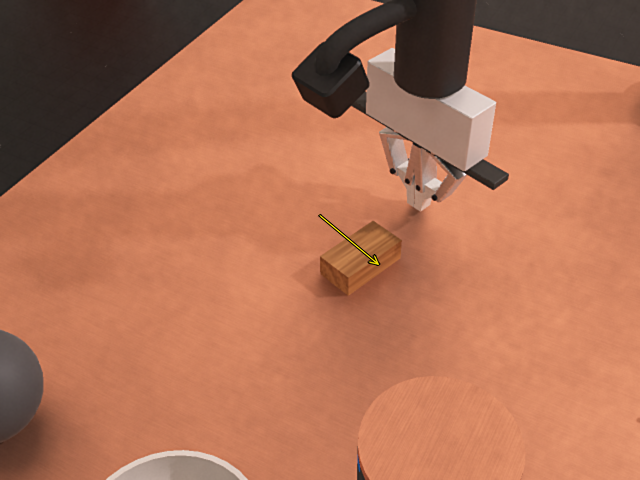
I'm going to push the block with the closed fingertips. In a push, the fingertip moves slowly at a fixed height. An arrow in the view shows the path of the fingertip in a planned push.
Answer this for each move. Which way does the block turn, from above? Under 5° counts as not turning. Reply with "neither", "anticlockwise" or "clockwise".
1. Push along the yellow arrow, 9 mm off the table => clockwise
